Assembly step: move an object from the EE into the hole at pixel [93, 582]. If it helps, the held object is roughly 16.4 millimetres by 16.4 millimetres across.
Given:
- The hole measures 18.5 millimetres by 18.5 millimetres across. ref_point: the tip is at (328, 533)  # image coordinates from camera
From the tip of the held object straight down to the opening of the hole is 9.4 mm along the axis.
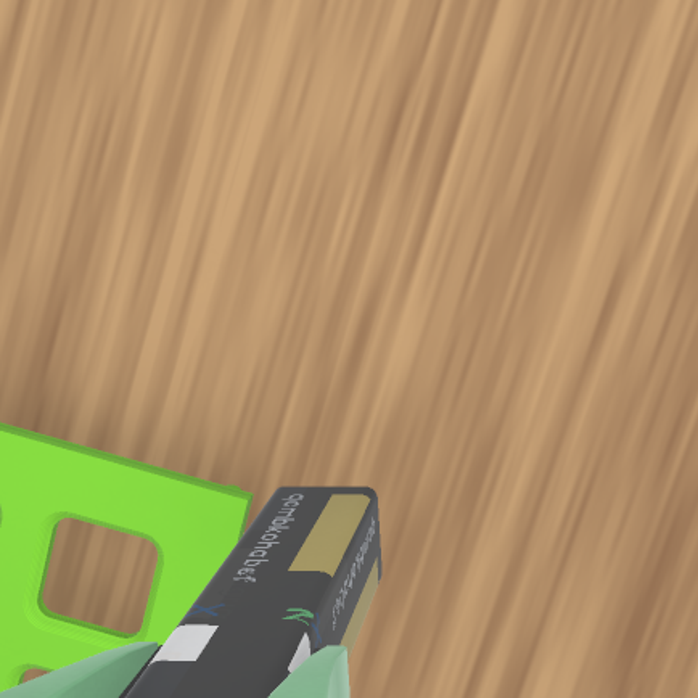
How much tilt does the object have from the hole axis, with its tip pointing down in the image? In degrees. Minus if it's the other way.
-5
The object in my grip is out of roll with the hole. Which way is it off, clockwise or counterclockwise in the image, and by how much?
Counterclockwise, by 17°.
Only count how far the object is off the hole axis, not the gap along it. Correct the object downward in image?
Yes
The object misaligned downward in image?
No
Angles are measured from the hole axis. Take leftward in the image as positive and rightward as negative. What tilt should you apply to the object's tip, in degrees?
2°
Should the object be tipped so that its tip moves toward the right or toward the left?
Its tip should move toward the left.
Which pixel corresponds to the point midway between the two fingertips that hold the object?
(248, 695)
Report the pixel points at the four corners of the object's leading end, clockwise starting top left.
(277, 488), (374, 488), (379, 578), (284, 578)
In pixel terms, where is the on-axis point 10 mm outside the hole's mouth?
(65, 607)
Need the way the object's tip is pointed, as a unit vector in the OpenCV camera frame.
[0.06, -0.23, 0.97]
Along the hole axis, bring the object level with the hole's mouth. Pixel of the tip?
(340, 514)
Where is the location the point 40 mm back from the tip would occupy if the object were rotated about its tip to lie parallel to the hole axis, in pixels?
(257, 650)
